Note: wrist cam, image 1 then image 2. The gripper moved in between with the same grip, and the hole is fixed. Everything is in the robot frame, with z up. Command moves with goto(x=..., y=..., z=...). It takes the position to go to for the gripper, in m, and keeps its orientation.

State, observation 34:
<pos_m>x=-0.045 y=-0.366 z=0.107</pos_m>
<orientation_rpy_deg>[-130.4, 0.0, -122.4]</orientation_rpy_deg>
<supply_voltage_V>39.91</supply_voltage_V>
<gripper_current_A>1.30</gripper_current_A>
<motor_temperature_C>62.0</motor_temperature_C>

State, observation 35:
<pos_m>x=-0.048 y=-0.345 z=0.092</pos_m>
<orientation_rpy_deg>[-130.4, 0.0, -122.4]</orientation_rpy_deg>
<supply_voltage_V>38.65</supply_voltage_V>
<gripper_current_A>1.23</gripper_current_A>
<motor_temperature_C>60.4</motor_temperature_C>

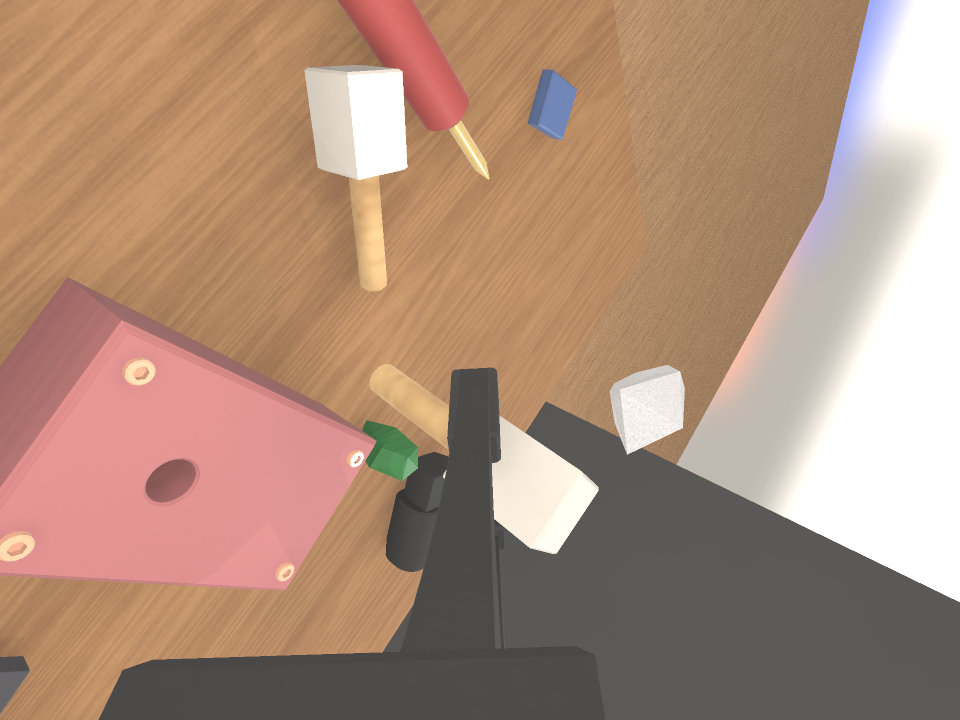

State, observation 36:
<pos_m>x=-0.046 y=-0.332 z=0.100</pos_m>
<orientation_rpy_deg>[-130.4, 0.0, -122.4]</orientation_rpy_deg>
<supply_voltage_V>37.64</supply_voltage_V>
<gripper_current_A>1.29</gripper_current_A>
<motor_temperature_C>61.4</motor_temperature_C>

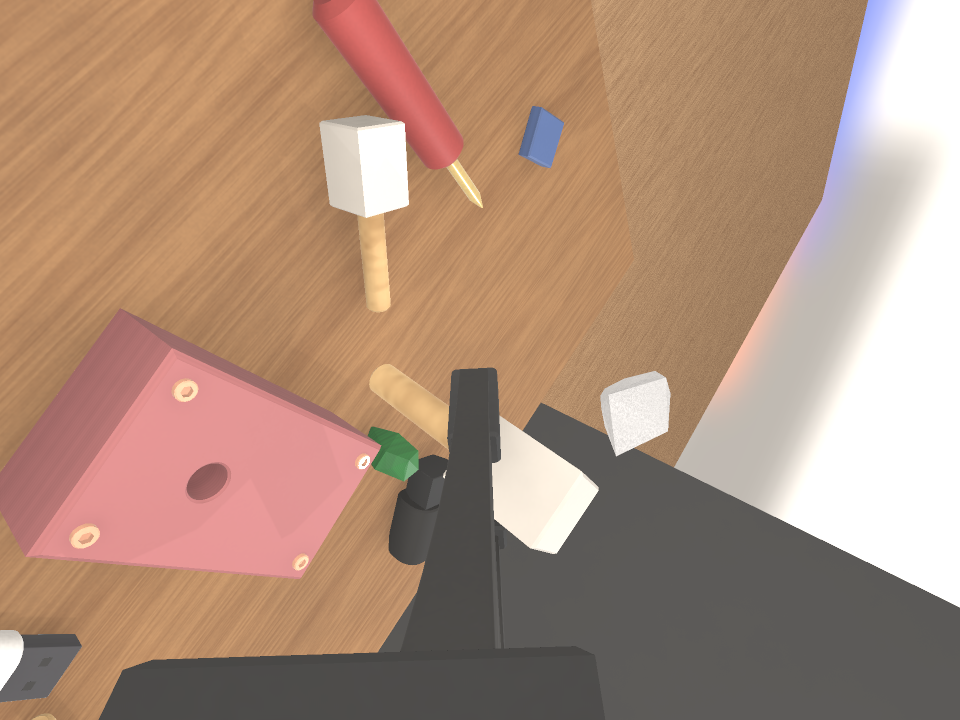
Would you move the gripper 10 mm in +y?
goto(x=-0.046, y=-0.322, z=0.100)
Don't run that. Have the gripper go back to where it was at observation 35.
goto(x=-0.048, y=-0.345, z=0.092)
